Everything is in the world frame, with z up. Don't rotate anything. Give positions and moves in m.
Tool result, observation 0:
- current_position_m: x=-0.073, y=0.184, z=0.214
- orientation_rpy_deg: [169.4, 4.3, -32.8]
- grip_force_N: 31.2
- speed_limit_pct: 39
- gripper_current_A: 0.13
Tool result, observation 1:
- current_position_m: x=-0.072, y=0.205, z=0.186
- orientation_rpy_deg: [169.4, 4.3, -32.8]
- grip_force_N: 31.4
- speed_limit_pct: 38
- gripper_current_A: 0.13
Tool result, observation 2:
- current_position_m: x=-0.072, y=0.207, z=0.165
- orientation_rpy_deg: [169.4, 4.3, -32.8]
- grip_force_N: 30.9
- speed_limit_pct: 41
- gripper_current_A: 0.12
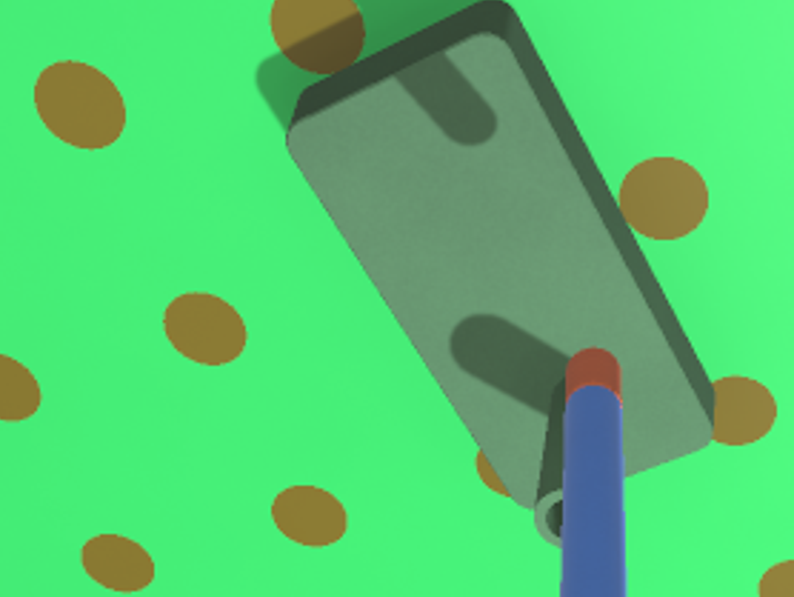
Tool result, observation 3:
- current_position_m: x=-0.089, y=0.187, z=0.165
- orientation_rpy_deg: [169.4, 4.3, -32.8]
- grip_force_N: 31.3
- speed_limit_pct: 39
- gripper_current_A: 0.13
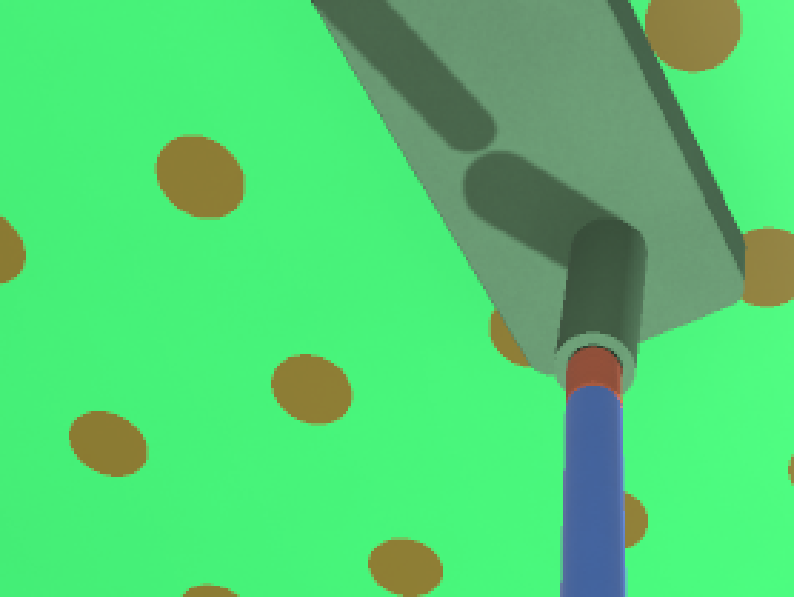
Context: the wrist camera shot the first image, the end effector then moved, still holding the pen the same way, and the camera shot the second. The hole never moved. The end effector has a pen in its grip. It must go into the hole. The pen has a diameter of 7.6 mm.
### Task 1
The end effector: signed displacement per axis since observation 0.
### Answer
x=-0.016, y=0.003, z=-0.049
